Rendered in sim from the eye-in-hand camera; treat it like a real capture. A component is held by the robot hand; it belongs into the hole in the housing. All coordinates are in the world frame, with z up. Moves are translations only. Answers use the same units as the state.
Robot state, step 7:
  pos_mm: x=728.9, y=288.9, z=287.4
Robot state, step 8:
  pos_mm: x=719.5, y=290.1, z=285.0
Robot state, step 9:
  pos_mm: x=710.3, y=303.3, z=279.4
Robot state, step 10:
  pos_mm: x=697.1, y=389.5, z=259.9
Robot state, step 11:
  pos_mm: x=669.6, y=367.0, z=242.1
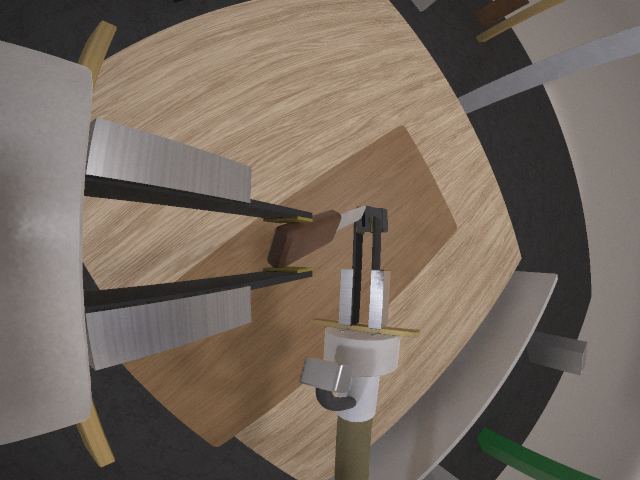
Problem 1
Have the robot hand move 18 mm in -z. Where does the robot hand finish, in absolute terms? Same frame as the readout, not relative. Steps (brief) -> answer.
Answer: Now at x=669.6, y=367.0, z=242.1
Move by x=0.0, y=0.0, z=-18.0
x: 669.6 + 0.0 = 669.6
y: 367.0 + 0.0 = 367.0
z: 242.1 - 18.0 = 224.1
Answer: x=669.6, y=367.0, z=224.1
